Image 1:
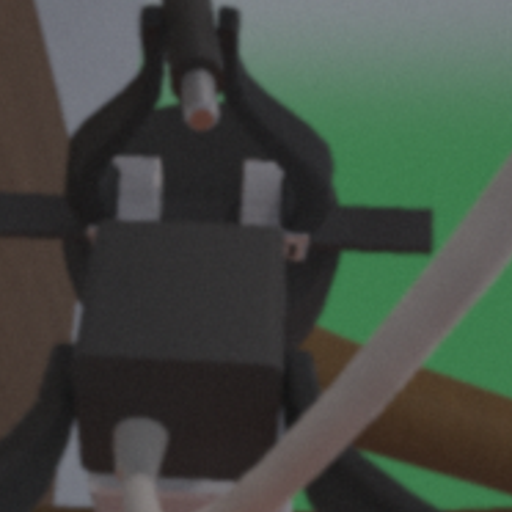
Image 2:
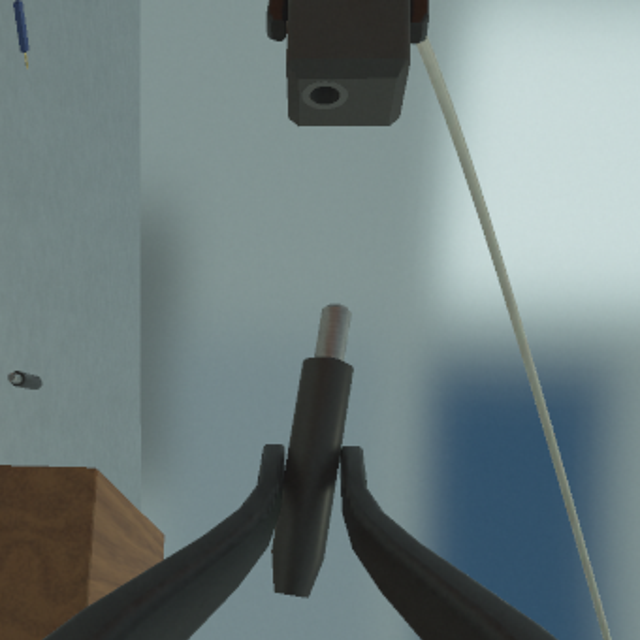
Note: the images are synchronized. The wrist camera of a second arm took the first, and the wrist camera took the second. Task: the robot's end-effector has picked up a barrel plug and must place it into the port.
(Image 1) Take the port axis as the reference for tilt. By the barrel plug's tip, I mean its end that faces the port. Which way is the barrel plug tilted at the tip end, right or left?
Right

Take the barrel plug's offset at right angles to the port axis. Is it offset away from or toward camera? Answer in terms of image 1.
Away

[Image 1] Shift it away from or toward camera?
Toward

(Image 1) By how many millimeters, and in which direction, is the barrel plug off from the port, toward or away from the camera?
3.7 mm away from the camera

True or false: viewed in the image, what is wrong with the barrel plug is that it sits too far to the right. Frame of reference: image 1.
True

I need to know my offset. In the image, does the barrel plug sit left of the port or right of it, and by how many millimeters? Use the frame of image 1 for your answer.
Right of it, 3.6 mm
